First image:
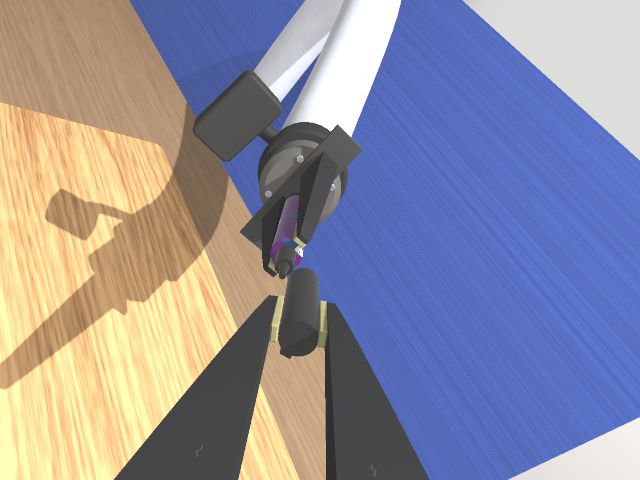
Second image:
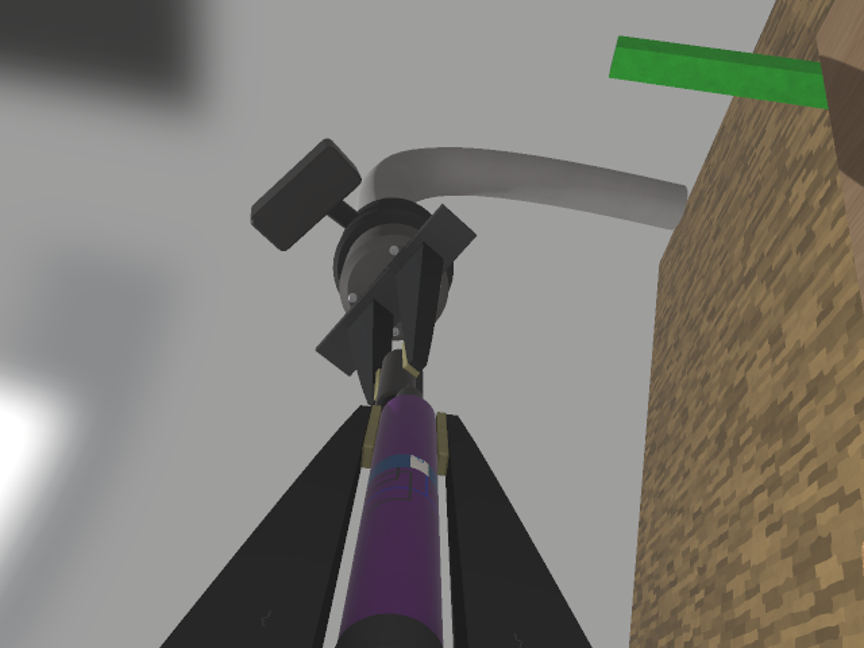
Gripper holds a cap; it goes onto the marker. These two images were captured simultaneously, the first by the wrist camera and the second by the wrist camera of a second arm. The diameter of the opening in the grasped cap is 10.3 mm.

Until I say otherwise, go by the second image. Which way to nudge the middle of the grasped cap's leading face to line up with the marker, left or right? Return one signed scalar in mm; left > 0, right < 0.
-4.0
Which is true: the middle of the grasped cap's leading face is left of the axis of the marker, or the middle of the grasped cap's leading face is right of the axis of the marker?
Left
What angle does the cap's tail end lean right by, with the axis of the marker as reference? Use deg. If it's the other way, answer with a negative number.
-1
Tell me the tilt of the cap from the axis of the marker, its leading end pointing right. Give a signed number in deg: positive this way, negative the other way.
1
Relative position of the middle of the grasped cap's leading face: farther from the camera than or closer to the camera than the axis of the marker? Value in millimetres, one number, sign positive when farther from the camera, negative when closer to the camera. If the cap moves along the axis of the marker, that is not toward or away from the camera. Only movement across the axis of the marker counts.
7.8
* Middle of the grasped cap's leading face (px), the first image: (303, 281)
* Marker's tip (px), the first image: (282, 276)
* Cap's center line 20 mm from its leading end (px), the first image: (301, 304)
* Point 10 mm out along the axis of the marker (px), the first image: (280, 287)
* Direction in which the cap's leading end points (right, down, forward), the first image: [0.00, -0.32, 0.95]
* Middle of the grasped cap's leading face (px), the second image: (395, 410)
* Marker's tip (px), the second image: (410, 388)
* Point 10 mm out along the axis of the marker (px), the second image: (411, 377)
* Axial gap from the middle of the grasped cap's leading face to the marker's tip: 0.2 mm
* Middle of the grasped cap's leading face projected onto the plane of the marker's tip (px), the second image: (395, 410)
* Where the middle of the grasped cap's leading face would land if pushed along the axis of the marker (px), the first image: (303, 281)
